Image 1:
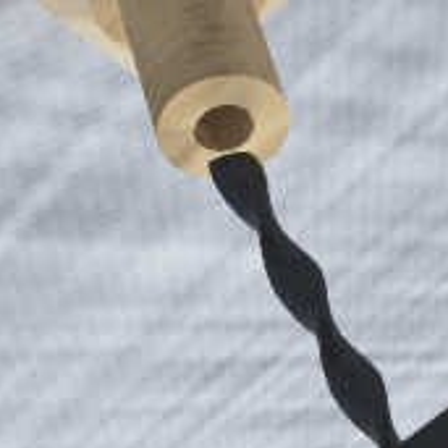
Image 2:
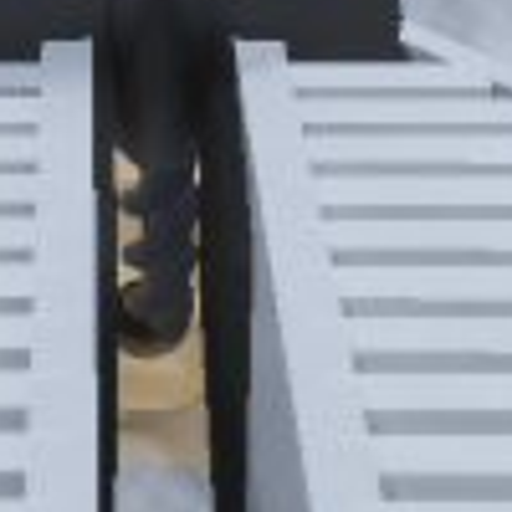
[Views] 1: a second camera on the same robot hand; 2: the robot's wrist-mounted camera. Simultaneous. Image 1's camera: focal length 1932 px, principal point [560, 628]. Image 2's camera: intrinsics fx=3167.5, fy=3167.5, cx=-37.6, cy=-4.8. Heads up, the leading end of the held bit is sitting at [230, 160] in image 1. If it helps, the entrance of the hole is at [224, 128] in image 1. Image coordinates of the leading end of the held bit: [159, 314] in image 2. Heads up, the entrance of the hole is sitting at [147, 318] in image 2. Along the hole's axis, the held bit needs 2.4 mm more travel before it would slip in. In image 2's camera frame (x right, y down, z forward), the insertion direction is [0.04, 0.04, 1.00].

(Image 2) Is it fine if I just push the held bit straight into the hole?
Not yet. Swing the held bit's rear end 17.7° toward the bottom of the picture, pivoting on its leading end. Move the held bit 0.5 mm to the left. Then push it straight in.
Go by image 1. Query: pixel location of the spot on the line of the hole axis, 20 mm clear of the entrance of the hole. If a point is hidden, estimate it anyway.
[291, 342]
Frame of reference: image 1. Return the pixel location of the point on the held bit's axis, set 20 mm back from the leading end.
[362, 395]
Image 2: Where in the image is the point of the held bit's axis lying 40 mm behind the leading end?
[157, 61]
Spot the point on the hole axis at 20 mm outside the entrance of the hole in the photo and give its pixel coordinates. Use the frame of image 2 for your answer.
[157, 348]
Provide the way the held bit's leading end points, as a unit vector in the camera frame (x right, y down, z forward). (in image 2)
[0.06, 0.34, 0.94]
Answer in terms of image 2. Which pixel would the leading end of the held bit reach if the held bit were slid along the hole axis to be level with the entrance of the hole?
[157, 311]
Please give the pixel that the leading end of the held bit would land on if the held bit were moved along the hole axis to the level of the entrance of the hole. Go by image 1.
[222, 135]
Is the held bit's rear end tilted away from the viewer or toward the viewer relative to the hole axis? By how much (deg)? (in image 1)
away, 14.2°
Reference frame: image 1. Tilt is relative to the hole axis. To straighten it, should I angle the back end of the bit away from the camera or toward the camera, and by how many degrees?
Toward the camera, 14.2 degrees
